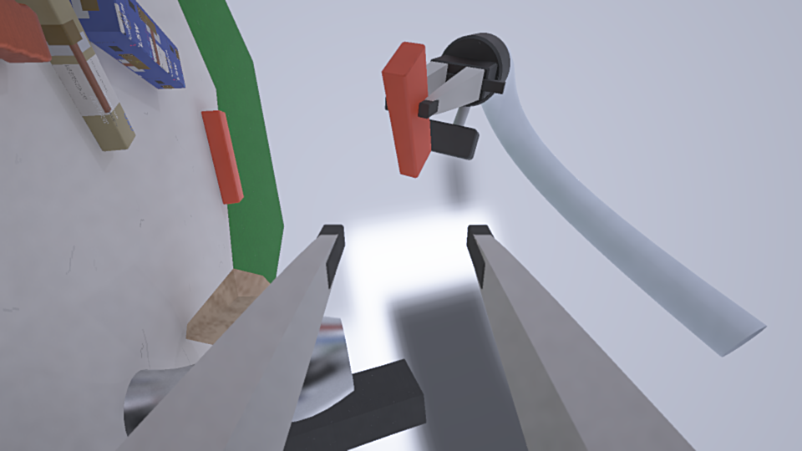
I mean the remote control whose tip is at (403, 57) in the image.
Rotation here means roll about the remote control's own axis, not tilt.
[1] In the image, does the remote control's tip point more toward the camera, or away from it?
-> Toward
